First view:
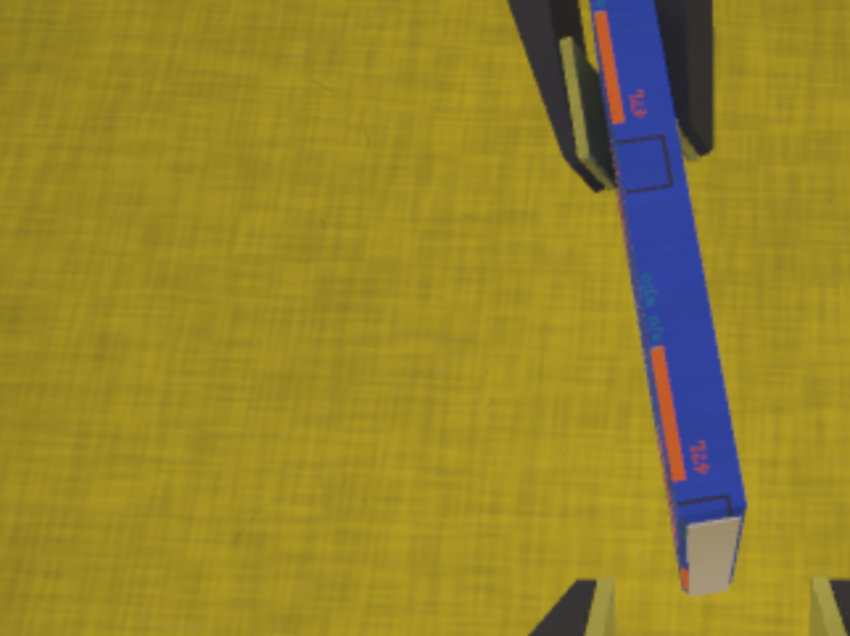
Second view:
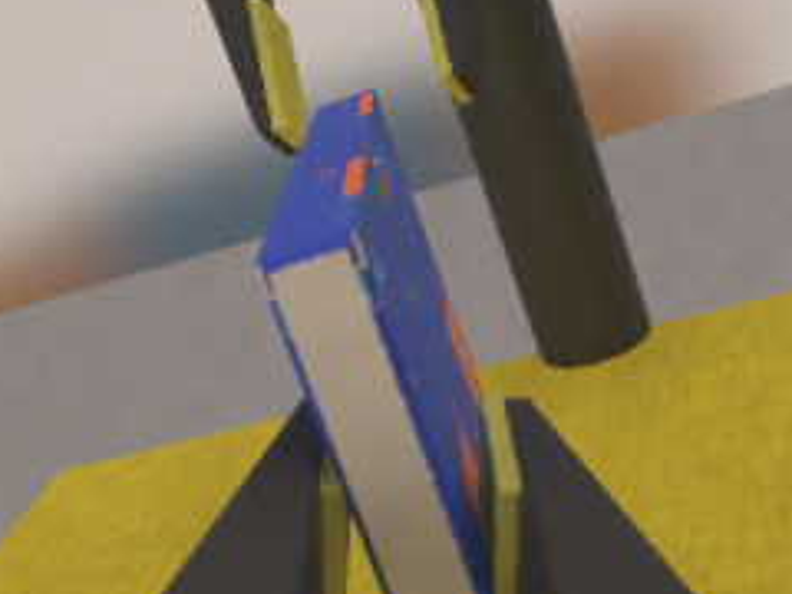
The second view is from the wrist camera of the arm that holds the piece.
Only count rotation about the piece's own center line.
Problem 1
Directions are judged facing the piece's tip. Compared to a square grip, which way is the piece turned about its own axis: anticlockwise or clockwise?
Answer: Clockwise

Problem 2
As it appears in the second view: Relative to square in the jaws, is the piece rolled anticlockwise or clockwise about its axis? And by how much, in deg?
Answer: 19° anticlockwise

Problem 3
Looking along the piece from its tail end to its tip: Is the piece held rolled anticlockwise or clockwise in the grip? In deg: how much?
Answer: 19° anticlockwise

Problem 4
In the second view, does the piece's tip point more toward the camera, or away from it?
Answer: Away

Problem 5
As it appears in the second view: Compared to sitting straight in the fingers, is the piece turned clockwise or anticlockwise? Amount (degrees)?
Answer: 19° anticlockwise
